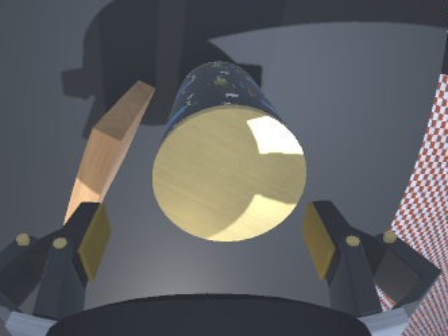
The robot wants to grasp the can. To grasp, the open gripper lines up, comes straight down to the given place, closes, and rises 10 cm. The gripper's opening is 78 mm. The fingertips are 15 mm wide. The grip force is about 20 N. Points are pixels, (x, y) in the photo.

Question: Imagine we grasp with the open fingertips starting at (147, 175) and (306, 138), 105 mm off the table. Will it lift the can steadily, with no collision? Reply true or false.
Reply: true
